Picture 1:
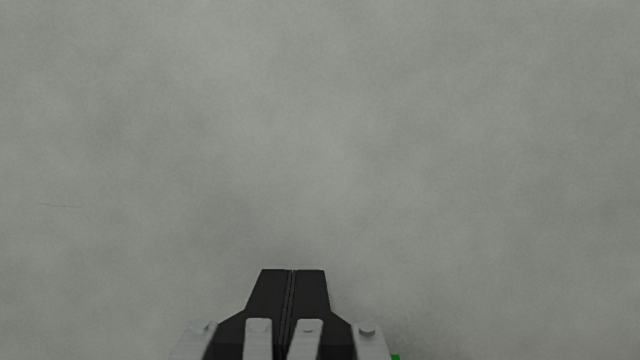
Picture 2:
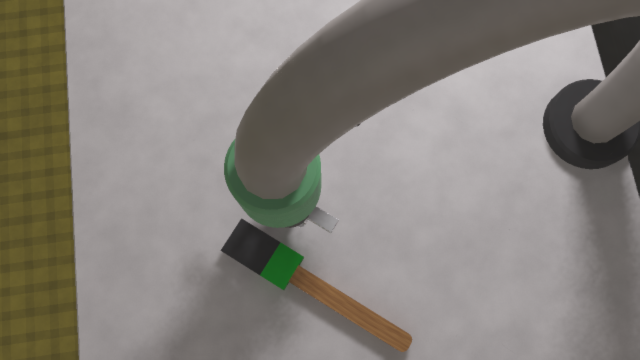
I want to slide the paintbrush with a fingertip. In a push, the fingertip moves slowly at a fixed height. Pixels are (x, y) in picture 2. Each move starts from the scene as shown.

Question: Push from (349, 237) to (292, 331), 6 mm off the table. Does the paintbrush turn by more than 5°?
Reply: Yes

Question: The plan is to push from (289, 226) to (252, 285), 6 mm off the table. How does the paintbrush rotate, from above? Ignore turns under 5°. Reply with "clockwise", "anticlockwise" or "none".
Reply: anticlockwise

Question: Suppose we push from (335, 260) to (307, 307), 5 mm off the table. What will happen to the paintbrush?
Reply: It slides, and turns clockwise by about 20° (seen from above).

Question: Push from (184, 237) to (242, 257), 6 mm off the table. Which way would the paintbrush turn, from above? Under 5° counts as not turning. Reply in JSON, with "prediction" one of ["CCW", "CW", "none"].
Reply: {"prediction": "none"}

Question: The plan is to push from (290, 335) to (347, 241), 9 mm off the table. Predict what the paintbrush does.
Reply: It slides, and turns counterclockwise by about 40° (seen from above).

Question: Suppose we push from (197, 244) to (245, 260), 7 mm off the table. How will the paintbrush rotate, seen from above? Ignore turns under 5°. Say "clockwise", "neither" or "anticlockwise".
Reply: neither

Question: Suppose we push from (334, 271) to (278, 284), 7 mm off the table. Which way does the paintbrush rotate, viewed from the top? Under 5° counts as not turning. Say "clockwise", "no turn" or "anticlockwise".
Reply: no turn
